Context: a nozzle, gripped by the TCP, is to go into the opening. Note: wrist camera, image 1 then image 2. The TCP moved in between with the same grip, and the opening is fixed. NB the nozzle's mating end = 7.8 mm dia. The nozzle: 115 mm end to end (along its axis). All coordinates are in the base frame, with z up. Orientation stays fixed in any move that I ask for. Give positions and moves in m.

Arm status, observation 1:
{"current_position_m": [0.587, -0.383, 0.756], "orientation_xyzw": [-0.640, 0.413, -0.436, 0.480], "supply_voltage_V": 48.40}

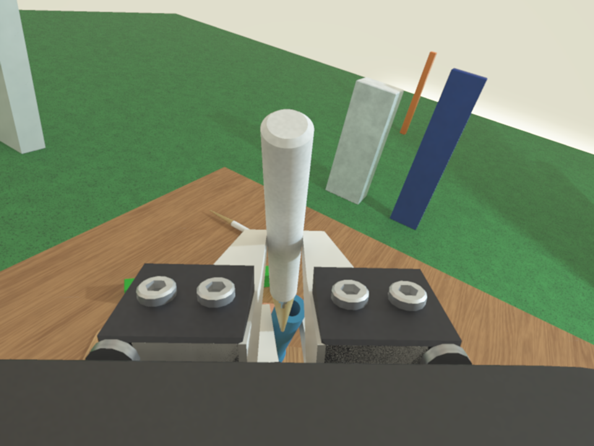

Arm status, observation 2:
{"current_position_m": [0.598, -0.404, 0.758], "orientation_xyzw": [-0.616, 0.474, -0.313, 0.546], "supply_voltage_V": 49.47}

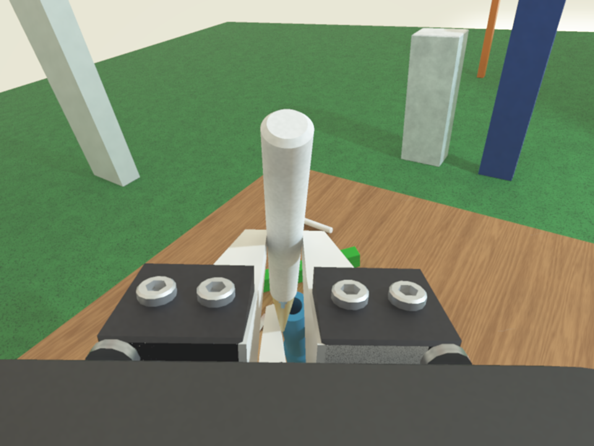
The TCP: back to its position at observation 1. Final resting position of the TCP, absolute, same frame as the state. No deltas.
[0.587, -0.383, 0.756]
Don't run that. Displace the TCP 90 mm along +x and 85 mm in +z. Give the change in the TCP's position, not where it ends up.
[0.090, 0.000, 0.085]
